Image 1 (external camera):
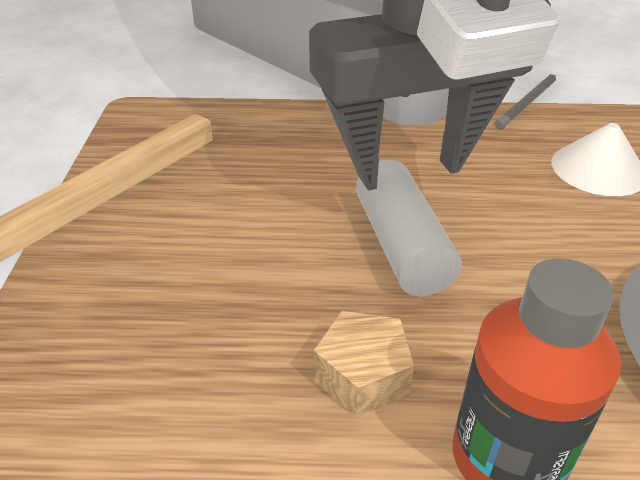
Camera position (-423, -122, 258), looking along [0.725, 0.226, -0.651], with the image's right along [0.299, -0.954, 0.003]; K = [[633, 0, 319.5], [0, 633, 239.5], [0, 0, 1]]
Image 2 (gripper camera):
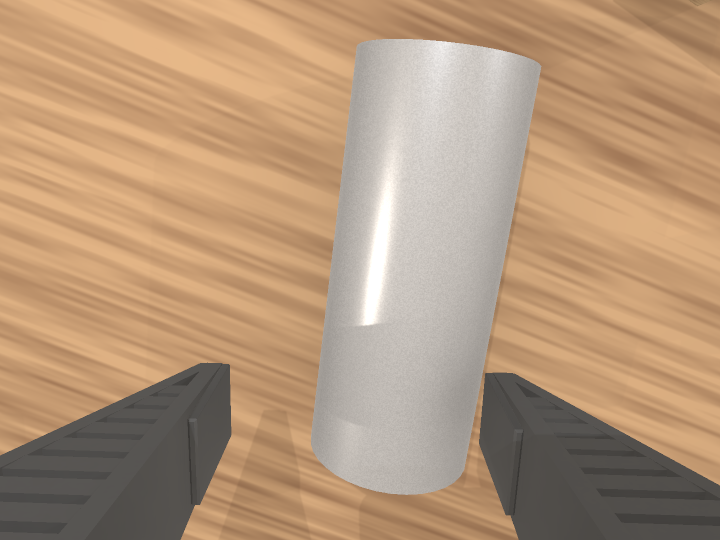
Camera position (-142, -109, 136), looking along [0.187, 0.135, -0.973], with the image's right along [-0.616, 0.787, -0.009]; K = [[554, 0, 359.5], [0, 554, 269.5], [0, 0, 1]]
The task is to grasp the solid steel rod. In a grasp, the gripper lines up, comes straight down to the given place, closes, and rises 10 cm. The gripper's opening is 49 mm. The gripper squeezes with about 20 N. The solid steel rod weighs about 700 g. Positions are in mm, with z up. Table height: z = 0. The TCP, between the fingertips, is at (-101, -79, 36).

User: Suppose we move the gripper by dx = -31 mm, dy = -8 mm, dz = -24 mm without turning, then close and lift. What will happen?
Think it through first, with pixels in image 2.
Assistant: Open fingertips: (306, 231) and (523, 238)
Their height above the table: 12 mm
Way in: clear.
The fingers overlap it by 24 mm from their tips.
Width at the pads: 37 mm
Once gripped, the pads press on it about 5° from head-on.
Weight: about 700 g
Center of mass: (415, 268), 7 mm horizontally from the middle of where it's gripped
The pads can hold that.
Answer: It's held firmly, and lifts cleanly.

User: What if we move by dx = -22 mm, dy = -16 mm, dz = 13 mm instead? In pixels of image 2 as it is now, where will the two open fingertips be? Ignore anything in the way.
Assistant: (209, 282) and (513, 292)

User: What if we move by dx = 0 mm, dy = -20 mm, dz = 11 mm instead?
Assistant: (122, 362) and (407, 372)
